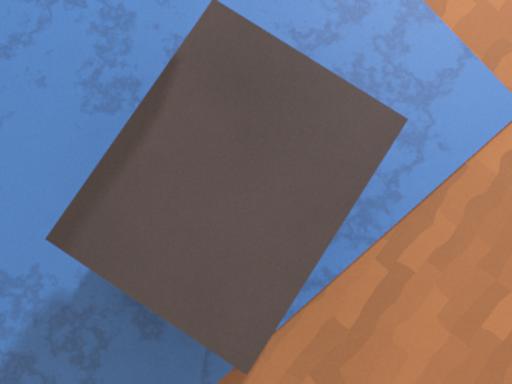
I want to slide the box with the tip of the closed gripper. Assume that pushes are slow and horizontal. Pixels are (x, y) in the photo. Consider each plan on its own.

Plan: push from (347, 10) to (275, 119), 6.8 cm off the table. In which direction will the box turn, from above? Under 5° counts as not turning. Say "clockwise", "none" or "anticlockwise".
none

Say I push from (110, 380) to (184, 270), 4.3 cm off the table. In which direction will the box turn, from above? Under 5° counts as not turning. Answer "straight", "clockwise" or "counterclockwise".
straight
